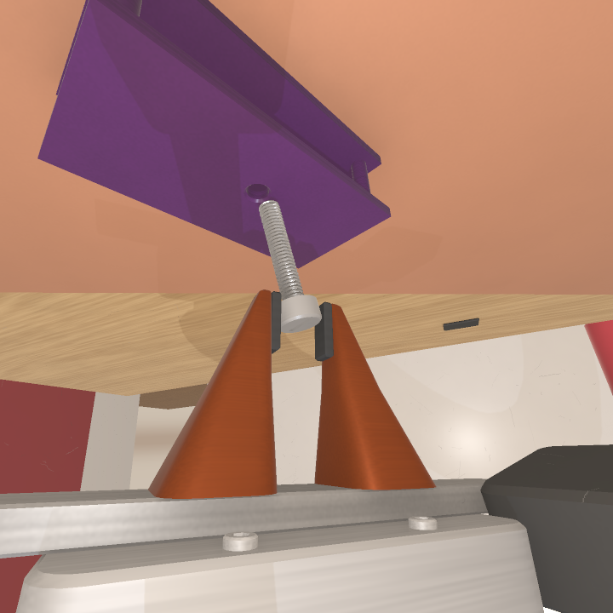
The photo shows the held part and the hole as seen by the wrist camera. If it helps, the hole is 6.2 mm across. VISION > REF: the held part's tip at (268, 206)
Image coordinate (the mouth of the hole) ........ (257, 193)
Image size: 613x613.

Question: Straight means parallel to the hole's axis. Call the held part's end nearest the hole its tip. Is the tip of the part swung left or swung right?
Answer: It's swung left.

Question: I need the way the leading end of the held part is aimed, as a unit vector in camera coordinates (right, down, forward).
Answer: [-0.24, -0.91, 0.33]

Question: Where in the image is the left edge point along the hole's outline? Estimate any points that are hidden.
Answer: (246, 193)

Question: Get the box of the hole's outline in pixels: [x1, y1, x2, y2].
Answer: [246, 185, 269, 201]

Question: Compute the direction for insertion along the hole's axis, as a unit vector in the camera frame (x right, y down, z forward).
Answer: [-0.05, -0.93, 0.36]

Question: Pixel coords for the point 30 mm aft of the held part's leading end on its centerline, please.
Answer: (294, 302)

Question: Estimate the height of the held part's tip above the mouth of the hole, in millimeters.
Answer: 3 mm

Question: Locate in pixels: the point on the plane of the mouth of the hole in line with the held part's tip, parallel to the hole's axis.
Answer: (268, 198)

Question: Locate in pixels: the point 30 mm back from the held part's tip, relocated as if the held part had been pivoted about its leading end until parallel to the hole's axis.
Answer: (271, 304)

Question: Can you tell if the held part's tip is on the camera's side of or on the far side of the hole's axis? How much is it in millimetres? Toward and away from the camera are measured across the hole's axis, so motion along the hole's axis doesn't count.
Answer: far side, 2 mm

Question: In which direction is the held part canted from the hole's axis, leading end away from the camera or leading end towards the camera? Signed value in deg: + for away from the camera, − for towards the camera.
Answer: 0
